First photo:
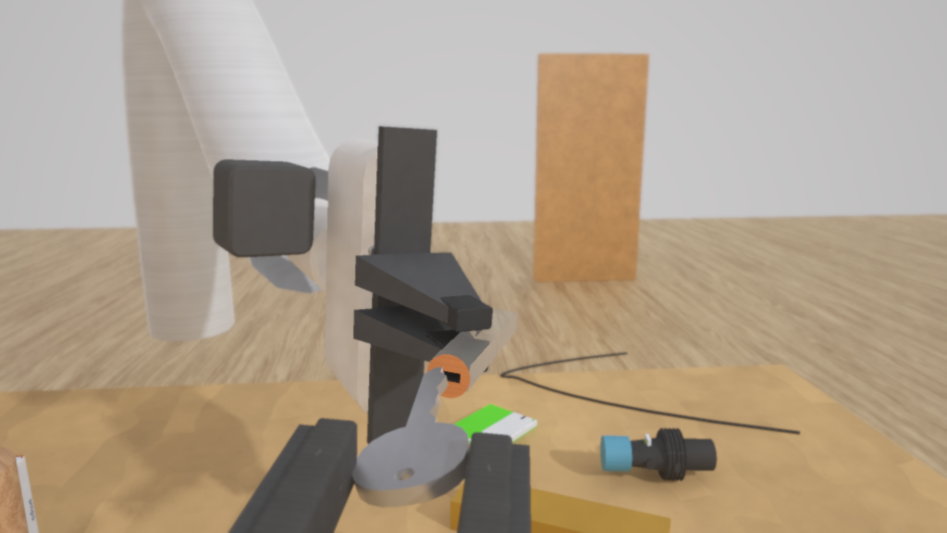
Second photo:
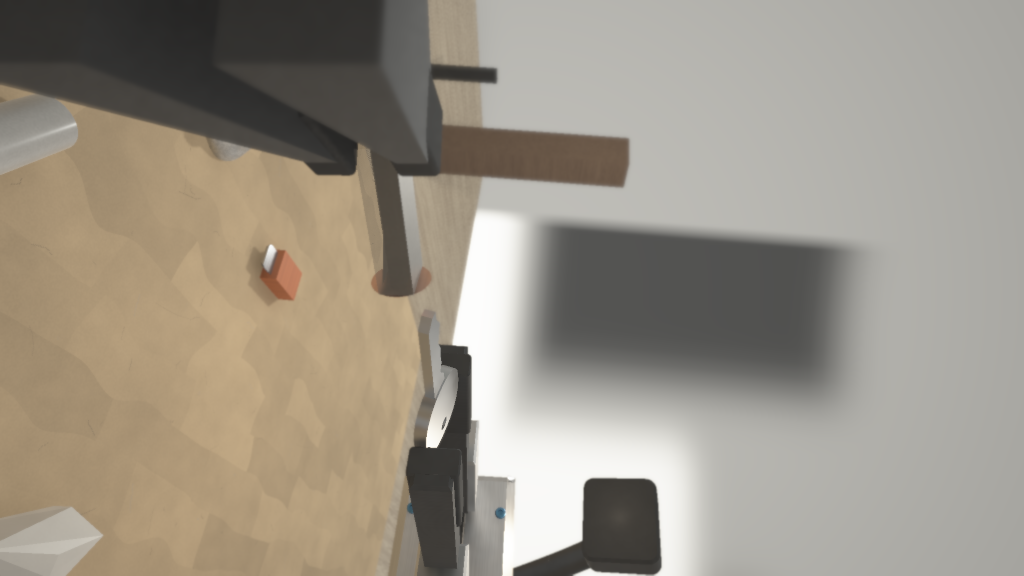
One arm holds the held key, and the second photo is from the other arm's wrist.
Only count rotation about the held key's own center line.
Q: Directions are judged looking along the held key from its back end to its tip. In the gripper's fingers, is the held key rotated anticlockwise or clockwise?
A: Anticlockwise
